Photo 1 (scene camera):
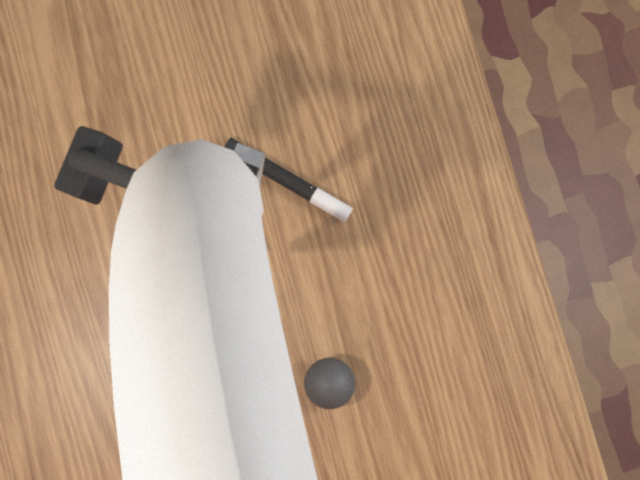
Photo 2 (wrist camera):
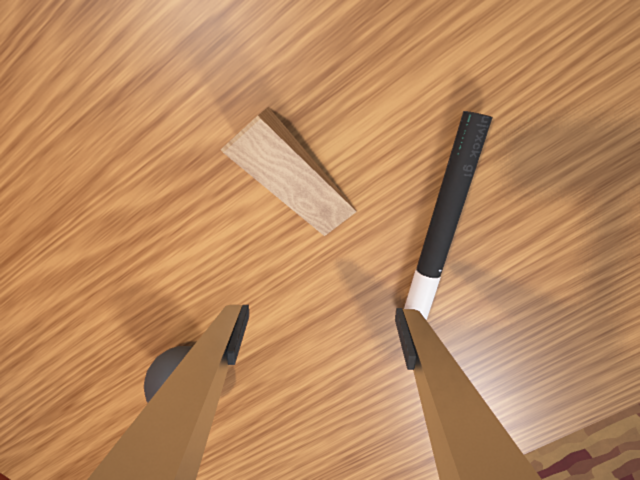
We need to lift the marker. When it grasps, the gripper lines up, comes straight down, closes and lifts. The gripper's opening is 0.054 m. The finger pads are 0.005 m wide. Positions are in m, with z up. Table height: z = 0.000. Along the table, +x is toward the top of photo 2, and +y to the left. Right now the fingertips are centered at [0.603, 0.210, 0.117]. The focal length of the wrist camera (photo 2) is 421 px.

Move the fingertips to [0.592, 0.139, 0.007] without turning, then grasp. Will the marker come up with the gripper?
Yes
